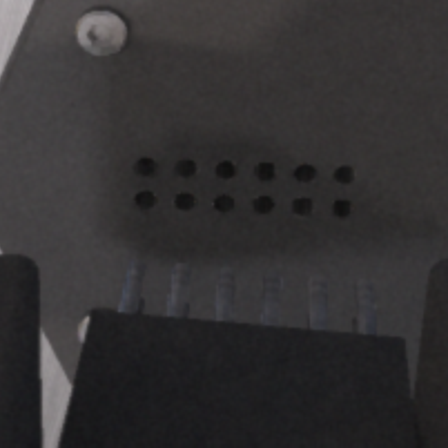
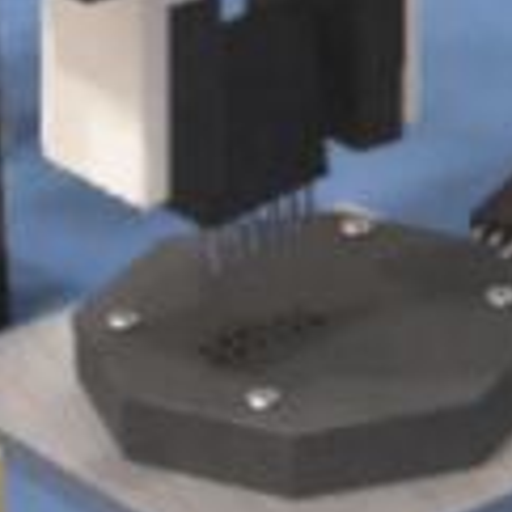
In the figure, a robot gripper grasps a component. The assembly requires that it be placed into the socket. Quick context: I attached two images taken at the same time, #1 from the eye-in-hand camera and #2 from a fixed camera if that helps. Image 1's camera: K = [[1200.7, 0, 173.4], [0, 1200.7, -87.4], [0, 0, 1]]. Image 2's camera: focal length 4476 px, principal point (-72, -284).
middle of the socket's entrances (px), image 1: (244, 189)
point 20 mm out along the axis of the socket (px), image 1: (249, 348)
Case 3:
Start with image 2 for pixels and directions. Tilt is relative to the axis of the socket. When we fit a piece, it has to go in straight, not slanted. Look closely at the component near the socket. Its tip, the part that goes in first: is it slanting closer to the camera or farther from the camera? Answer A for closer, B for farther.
B
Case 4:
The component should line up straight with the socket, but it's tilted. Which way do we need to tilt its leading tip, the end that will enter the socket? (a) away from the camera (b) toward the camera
b
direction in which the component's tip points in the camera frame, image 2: [0.12, 0.92, 0.36]
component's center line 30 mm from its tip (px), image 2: (237, 53)
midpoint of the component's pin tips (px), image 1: (248, 294)
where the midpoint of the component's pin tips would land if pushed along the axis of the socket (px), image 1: (245, 187)
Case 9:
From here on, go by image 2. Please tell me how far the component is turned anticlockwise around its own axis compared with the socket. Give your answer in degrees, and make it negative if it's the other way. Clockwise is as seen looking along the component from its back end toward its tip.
0
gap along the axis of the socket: 14.2 mm
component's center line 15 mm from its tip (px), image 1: (238, 443)
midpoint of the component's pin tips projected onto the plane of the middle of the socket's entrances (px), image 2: (260, 334)
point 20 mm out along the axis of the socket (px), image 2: (255, 207)
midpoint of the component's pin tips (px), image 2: (256, 244)
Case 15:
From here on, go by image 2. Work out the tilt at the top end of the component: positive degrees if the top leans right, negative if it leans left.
-3°
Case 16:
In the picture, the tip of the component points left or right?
right
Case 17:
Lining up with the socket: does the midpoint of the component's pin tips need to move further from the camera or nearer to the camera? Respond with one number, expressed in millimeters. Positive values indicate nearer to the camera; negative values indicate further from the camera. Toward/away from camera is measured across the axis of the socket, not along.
0.1
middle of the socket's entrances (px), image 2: (261, 335)
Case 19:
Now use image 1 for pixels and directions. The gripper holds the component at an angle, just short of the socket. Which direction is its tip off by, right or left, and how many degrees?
Right, 4 degrees
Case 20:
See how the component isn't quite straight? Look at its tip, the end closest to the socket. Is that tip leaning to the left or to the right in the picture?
Right
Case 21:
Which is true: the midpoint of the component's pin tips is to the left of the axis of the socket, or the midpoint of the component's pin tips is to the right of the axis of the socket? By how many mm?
right, 0.1 mm
